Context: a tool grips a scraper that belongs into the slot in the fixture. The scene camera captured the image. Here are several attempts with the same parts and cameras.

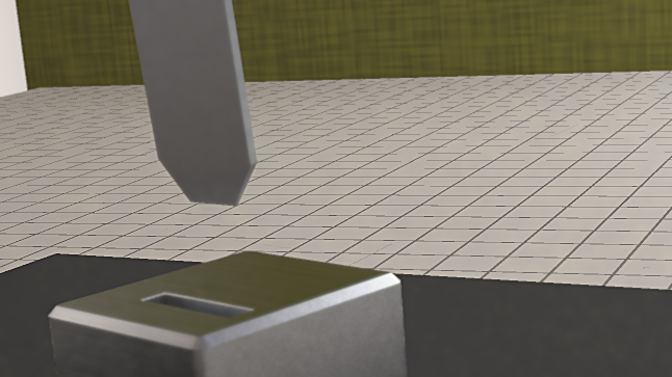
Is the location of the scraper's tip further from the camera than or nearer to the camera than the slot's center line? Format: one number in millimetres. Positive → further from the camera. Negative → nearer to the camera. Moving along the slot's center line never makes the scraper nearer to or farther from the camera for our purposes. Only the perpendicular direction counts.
3.0
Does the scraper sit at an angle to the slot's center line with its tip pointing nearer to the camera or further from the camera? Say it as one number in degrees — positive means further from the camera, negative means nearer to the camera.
7
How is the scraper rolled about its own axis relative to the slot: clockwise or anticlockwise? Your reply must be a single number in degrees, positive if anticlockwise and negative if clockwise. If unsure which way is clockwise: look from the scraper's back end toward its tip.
11
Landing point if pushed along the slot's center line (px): (223, 297)

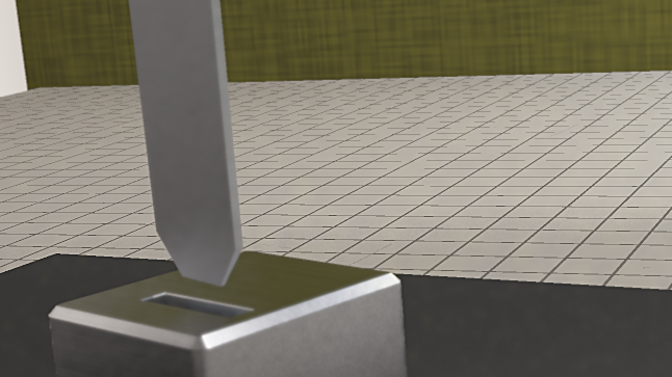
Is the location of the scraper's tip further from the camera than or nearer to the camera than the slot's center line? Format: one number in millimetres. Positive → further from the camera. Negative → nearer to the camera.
3.3
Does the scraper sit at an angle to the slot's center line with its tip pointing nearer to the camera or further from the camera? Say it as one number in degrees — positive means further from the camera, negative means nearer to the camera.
6
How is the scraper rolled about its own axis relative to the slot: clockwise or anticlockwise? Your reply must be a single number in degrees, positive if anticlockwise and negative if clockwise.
2
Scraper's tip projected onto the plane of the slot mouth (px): (205, 299)

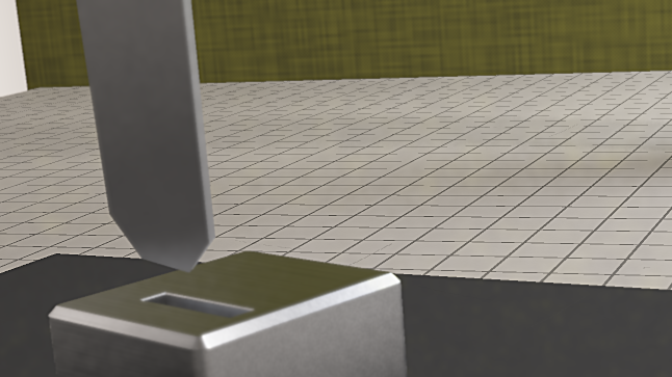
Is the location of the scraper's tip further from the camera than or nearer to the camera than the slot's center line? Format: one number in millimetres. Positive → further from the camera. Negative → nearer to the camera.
-3.1
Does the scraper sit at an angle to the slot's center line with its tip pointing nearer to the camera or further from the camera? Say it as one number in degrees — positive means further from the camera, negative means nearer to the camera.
21
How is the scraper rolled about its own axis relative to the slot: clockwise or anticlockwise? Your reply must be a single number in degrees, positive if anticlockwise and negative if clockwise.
14
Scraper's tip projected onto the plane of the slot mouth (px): (172, 311)

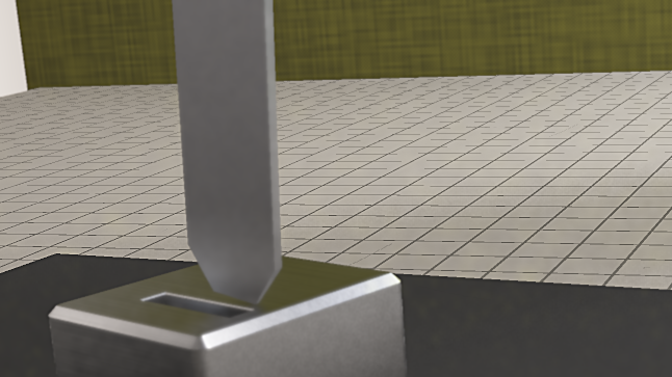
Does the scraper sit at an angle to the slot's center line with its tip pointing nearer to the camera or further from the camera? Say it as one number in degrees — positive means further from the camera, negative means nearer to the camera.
10
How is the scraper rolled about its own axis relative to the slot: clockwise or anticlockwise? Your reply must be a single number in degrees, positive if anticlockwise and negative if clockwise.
5
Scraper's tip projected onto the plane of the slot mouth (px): (236, 301)

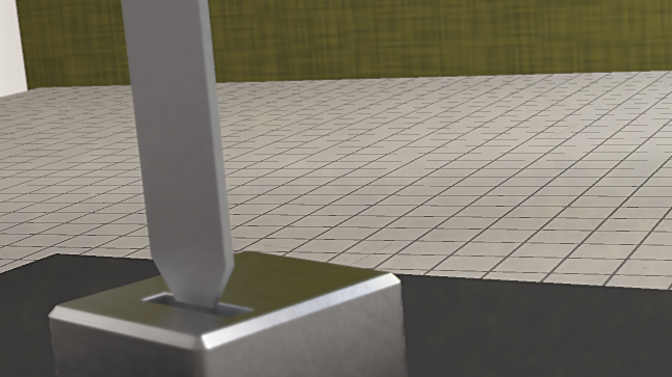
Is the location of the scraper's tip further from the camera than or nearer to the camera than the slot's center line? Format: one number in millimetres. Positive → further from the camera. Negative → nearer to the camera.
0.0
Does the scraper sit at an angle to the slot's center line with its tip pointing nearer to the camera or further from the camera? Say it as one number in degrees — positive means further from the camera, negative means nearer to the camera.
0
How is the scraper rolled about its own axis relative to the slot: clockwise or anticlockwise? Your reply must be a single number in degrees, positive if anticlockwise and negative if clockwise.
0
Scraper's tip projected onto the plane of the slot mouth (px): (196, 304)

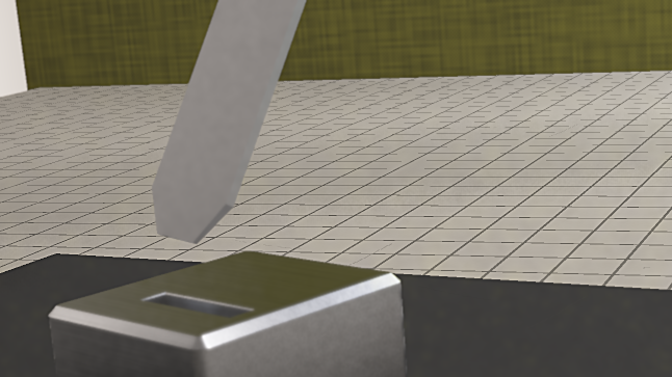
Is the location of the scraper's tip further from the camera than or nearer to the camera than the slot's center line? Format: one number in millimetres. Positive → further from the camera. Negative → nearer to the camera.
3.8
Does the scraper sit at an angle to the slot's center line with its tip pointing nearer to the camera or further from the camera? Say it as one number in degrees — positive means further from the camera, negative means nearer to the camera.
-17
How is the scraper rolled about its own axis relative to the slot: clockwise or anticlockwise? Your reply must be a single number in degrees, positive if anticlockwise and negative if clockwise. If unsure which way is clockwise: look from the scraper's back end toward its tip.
1
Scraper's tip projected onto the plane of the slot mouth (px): (183, 300)

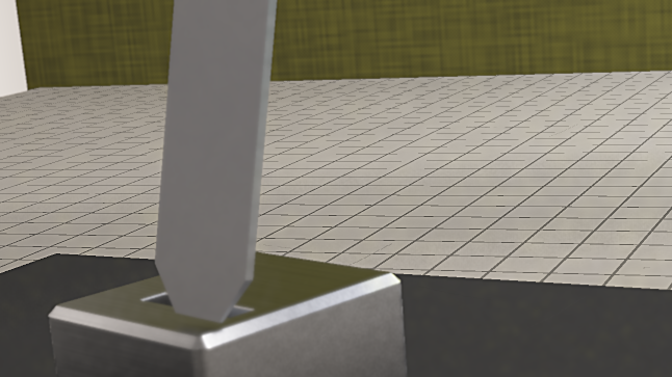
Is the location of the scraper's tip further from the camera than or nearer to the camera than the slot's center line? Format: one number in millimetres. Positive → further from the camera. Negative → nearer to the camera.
-13.5
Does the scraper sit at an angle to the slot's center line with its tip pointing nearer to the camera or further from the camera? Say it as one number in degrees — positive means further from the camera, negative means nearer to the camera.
-5
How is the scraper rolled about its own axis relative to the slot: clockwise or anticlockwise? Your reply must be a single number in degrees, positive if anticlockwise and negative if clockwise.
7
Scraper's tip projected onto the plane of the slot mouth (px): (199, 324)

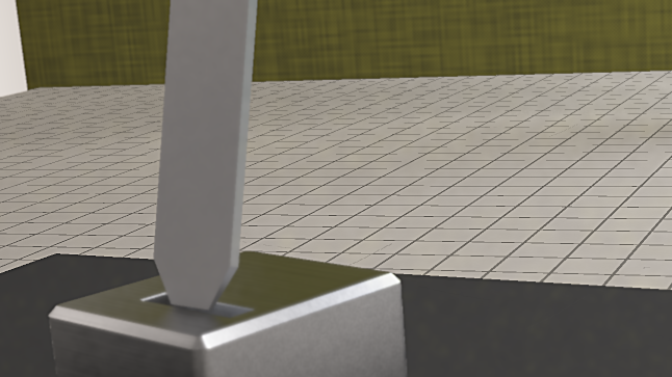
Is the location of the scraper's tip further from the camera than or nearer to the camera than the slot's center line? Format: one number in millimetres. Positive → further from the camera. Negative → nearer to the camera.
-2.9
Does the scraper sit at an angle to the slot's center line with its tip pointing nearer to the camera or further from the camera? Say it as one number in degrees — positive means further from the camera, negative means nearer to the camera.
-10
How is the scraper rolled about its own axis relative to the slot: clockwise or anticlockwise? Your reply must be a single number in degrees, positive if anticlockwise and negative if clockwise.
1
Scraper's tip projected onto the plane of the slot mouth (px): (191, 309)
